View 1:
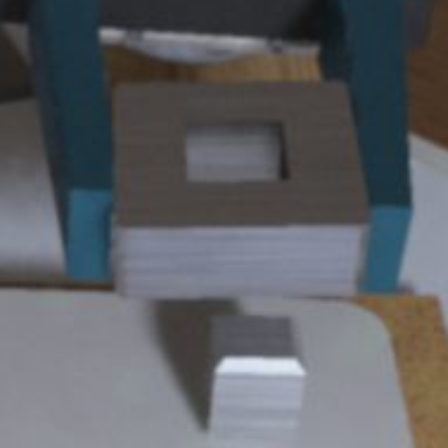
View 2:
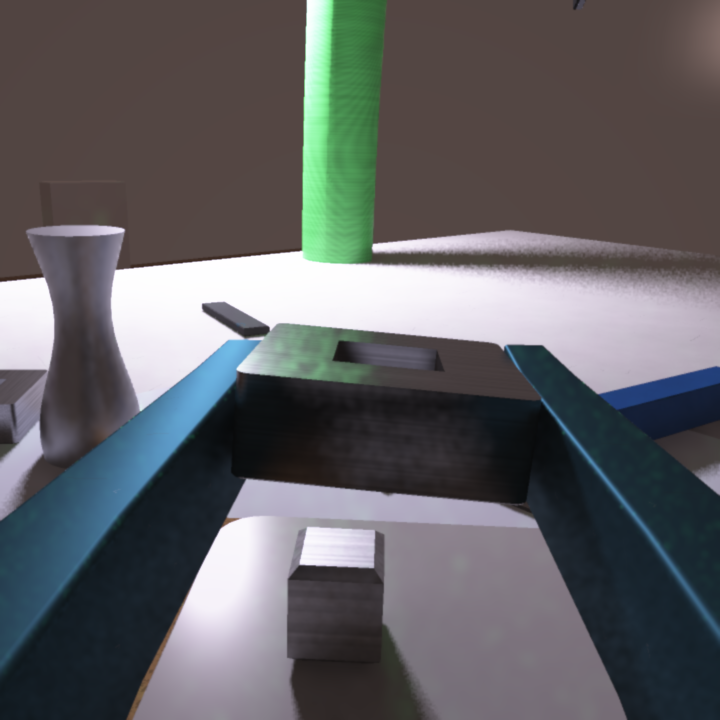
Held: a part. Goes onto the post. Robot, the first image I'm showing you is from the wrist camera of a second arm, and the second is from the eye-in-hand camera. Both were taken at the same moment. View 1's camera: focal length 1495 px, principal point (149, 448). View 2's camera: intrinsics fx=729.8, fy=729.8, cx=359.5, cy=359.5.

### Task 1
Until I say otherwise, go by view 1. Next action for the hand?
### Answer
Tilt the part's tail end 3 deg right and 5 deg to the far side, pivoting on its lower end. Move the part 7 mm right and 4 mm to the near side. Then slide it straight on.
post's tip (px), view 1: (258, 336)
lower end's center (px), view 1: (233, 221)
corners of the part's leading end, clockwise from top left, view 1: (115, 152), (338, 149), (363, 297), (115, 300)
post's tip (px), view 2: (339, 546)
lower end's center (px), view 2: (379, 444)
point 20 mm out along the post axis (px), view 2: (341, 450)
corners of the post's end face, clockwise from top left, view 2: (307, 527), (375, 530), (373, 567), (299, 564)
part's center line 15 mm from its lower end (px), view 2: (387, 361)
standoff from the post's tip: 24 mm
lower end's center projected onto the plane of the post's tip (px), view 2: (374, 562)
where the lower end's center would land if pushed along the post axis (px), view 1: (222, 320)
